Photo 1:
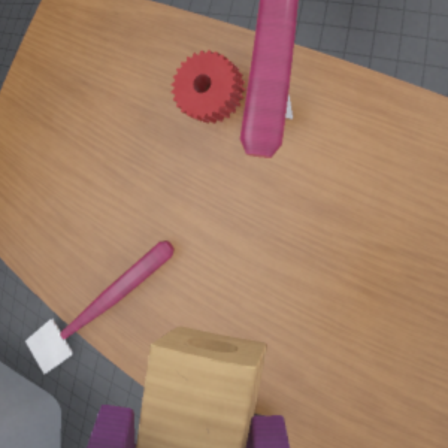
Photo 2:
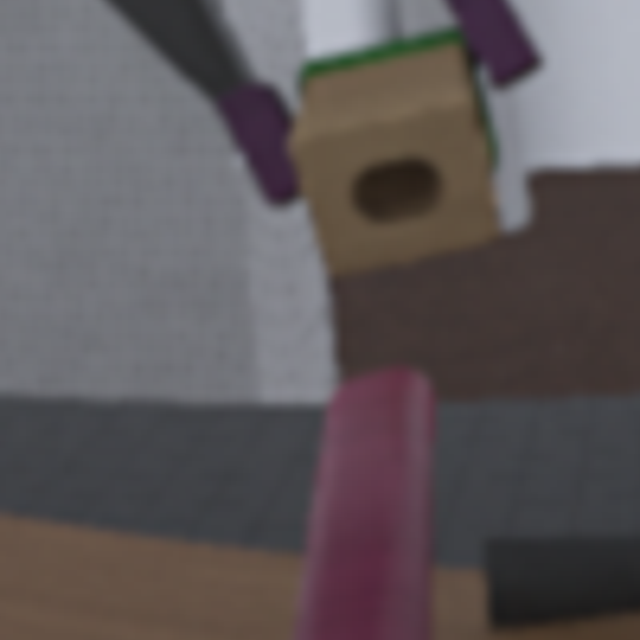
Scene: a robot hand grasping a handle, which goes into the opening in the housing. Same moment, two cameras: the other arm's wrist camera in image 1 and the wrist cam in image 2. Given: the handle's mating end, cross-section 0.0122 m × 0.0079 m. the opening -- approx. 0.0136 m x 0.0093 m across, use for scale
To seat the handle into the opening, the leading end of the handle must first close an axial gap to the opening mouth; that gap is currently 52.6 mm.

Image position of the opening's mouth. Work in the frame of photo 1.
(212, 344)

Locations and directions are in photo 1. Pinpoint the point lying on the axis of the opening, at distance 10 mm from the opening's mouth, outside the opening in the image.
(218, 309)

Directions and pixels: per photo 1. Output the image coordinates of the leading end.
(258, 155)

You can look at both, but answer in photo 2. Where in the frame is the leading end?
(382, 390)

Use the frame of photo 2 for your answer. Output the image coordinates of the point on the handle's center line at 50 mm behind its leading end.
(363, 607)

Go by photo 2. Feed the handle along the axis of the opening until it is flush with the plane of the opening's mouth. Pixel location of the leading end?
(387, 246)

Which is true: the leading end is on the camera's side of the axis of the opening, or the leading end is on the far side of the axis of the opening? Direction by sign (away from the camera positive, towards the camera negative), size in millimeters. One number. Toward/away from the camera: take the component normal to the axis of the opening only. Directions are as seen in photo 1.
7.3

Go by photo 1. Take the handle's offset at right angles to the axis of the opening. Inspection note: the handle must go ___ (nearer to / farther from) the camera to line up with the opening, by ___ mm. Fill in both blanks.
Nearer to, 7.3 mm

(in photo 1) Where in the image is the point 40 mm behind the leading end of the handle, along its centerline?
(276, 26)

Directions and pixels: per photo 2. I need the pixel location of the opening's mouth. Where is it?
(397, 190)

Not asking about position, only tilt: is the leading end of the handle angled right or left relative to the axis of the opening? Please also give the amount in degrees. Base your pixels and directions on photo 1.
left, 1 degree

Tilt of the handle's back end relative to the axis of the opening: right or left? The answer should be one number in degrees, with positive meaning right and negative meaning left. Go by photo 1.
1

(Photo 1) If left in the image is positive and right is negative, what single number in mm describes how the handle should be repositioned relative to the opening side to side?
+4.8 mm

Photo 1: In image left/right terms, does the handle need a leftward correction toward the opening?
Yes

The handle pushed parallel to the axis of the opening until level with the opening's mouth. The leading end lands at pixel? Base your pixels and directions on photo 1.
(231, 339)

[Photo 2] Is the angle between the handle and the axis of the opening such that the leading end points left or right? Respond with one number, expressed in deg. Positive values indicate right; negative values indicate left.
1

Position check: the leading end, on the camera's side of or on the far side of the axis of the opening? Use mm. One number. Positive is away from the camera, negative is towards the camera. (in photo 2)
8.7

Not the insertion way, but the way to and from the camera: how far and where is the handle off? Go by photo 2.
8.7 mm too far from the camera

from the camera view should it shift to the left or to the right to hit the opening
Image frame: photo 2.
to the right
